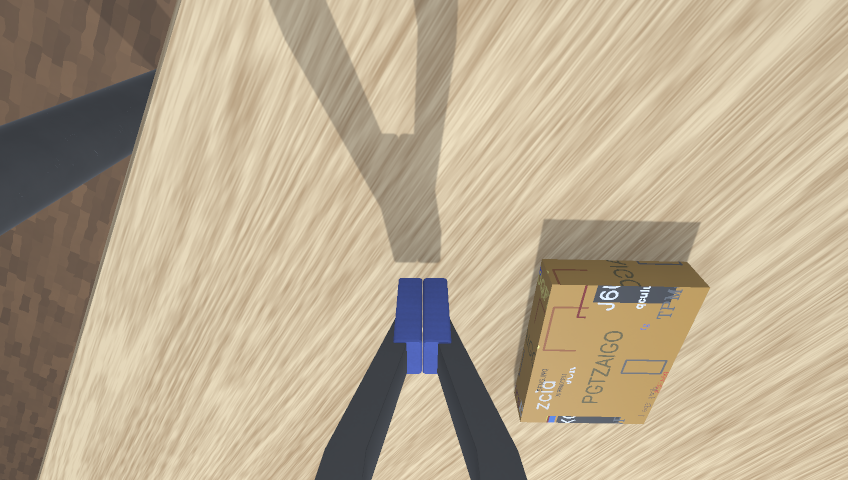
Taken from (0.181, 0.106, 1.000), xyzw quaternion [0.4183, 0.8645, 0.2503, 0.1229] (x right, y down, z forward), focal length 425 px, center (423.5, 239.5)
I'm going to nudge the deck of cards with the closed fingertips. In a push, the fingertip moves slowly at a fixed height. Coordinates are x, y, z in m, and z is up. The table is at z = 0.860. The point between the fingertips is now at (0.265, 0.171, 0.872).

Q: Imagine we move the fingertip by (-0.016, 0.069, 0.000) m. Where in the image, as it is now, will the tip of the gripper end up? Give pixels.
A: (574, 349)

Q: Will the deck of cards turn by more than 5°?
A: No.

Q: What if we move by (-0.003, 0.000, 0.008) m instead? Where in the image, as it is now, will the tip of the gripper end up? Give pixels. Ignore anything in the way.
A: (428, 301)

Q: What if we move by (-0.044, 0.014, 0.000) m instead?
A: (531, 235)
